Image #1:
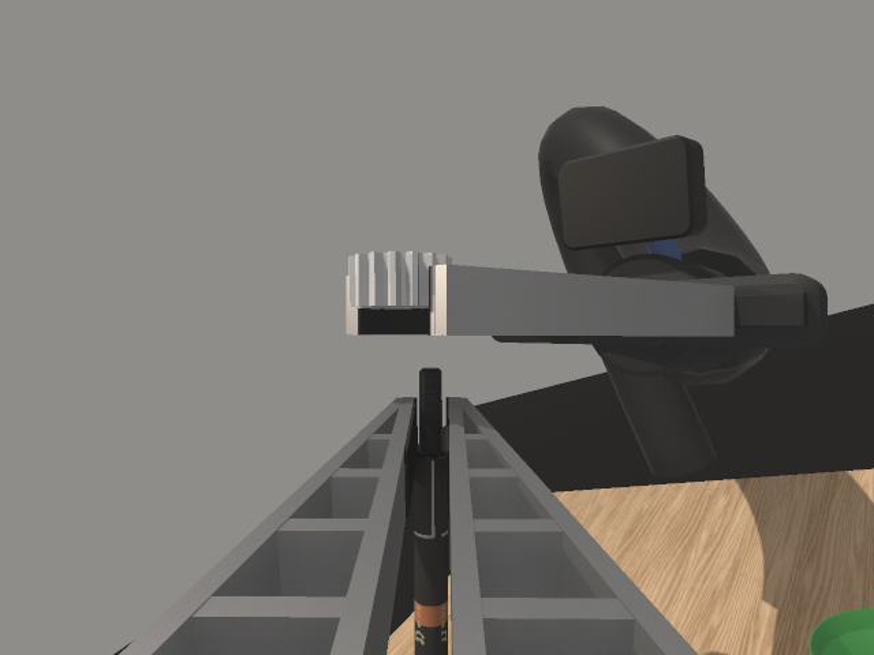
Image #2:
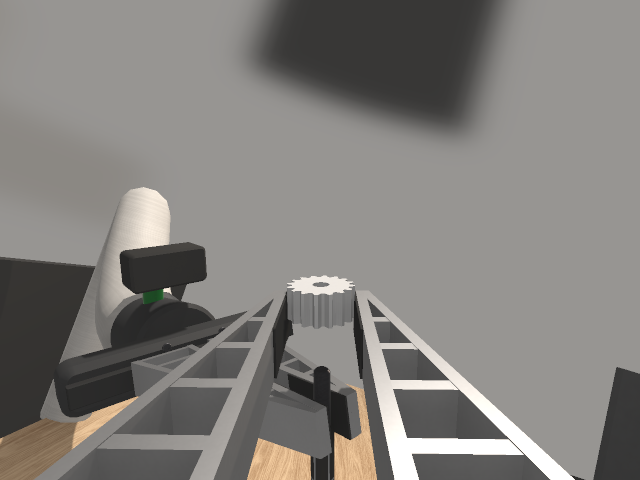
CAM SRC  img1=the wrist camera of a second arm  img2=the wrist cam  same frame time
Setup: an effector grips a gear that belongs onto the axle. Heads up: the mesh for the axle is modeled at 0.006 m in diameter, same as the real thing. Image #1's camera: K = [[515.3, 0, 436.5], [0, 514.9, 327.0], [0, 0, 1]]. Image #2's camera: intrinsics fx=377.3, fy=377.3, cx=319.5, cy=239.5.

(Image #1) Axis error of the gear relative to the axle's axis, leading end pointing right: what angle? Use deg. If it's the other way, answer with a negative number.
0
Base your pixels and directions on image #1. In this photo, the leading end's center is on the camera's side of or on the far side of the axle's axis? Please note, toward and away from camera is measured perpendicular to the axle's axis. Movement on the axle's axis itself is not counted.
Camera's side
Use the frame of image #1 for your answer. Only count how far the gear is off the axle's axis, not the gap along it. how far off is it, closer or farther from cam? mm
closer, 8 mm
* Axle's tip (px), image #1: x=430, y=368
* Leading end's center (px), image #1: x=400, y=307
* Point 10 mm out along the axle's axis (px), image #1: x=430, y=329
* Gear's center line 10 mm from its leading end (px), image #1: x=400, y=266
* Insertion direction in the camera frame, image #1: [0.00, 1.00, 0.00]
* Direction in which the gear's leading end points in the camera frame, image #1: [0.01, 1.00, 0.00]
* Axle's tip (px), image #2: x=321, y=369
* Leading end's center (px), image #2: x=321, y=315
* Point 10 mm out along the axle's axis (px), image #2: x=321, y=342
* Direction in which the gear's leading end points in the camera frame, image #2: [0.01, 0.99, 0.17]
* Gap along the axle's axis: 0.016 m
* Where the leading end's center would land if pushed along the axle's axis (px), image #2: x=321, y=354
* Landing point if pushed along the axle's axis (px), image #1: x=401, y=371
